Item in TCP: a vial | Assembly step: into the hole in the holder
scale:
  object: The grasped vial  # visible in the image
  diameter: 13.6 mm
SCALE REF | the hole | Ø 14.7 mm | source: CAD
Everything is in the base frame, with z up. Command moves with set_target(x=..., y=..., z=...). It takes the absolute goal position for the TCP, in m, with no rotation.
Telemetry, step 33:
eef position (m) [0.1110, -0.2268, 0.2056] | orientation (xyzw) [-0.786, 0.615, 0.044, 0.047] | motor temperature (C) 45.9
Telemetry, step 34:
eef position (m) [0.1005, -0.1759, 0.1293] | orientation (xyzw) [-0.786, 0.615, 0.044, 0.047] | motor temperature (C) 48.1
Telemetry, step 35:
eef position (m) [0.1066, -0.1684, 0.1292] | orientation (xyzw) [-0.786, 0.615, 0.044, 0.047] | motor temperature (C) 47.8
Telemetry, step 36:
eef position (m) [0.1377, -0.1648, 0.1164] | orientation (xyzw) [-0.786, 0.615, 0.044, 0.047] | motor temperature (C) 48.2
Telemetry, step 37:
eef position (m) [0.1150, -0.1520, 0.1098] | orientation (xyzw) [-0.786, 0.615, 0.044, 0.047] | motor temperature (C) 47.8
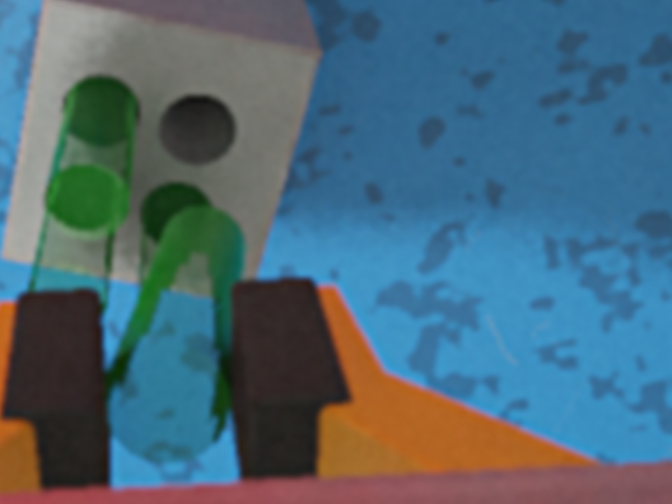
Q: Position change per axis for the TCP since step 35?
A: [0.0084, 0.0164, -0.0194]
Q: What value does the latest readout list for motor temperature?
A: 47.8 C
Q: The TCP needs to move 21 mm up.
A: set_target(x=0.1150, y=-0.1520, z=0.1308)
